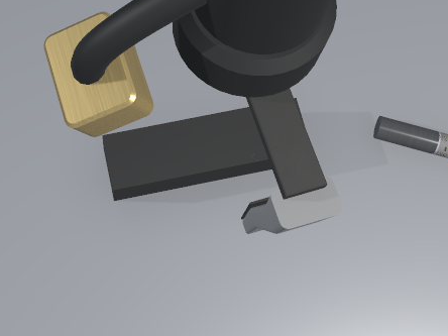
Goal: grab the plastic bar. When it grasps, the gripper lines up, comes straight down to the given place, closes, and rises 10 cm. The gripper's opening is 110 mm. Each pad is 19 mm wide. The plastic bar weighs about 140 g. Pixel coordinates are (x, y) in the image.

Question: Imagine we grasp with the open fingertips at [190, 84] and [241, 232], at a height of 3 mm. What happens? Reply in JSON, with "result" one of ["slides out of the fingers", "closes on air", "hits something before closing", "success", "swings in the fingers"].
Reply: {"result": "success"}
